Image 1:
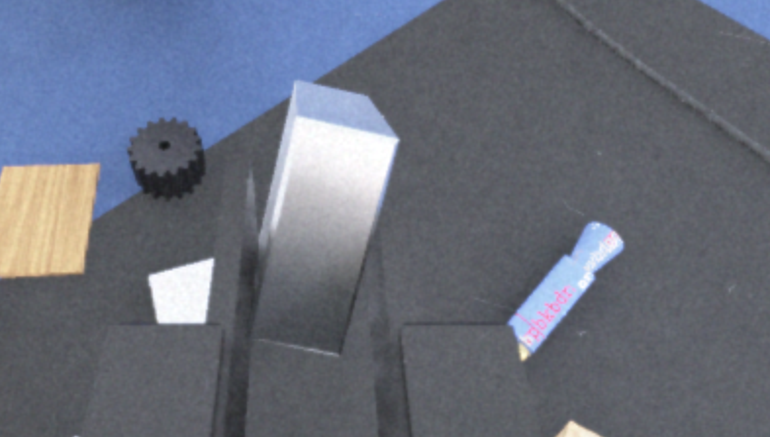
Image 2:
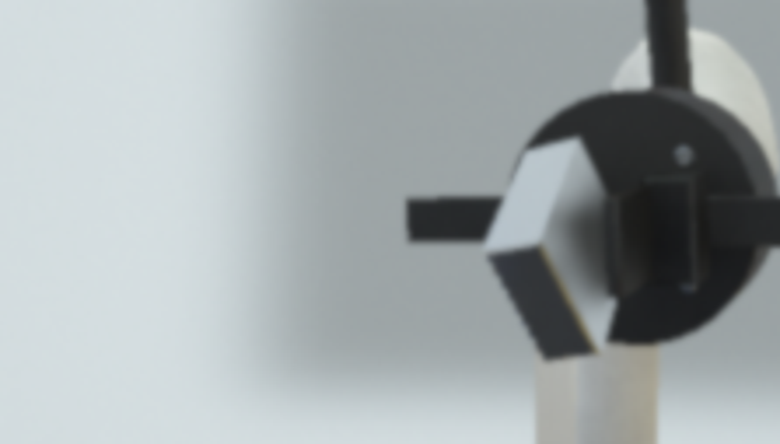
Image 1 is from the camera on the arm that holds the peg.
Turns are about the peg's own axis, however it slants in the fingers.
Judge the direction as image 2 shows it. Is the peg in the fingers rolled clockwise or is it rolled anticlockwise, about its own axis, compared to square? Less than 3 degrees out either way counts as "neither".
anticlockwise
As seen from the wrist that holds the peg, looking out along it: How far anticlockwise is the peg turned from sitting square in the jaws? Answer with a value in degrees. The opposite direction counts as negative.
-13
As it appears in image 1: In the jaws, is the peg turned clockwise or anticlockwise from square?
clockwise
